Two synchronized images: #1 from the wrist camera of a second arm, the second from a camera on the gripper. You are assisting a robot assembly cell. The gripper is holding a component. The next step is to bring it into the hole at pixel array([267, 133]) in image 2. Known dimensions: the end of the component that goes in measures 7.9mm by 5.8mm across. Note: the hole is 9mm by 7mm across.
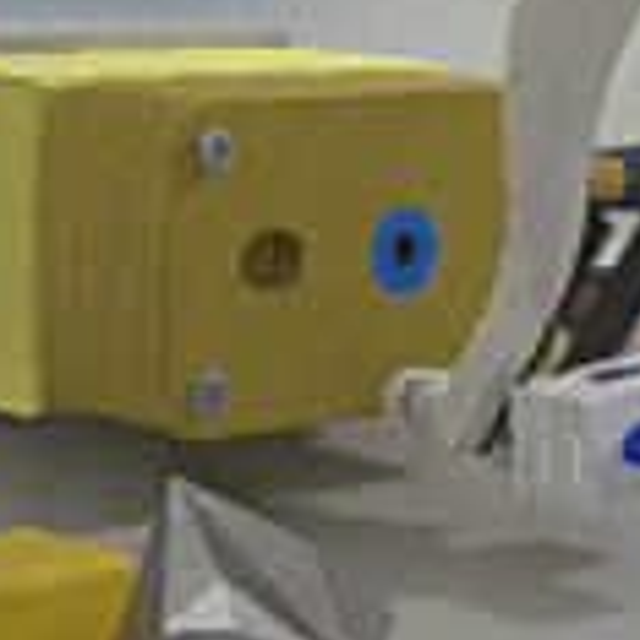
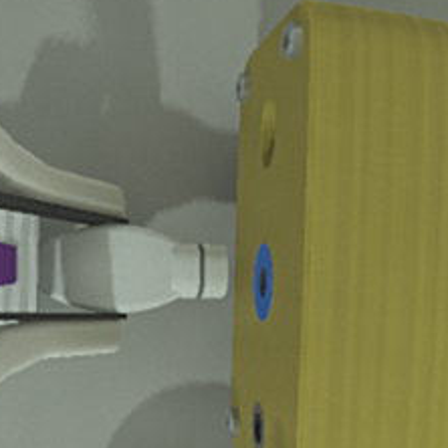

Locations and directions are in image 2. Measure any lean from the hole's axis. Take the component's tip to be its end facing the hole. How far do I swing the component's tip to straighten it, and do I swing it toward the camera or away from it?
3°, toward the camera

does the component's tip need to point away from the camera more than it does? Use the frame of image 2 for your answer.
no

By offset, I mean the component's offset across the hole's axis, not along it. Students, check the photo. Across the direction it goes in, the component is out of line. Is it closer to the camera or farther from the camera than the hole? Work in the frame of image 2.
Farther

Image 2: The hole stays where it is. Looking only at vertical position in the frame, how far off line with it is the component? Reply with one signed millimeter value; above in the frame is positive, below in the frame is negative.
-19.4 mm

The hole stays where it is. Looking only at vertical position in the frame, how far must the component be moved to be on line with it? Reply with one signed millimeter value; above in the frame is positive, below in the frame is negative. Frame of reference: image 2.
+19.4 mm
